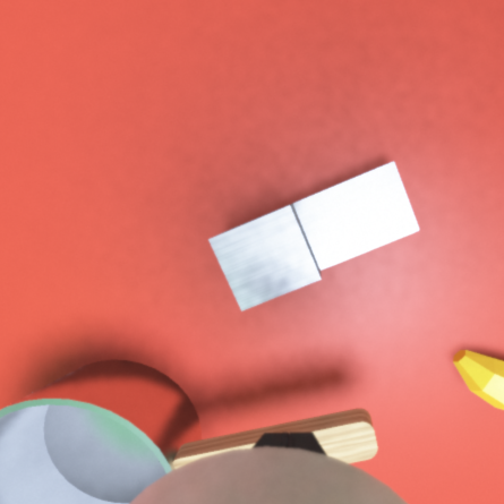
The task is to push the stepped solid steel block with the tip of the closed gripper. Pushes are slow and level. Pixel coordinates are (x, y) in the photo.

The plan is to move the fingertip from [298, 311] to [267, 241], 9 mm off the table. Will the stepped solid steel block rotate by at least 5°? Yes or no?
Yes
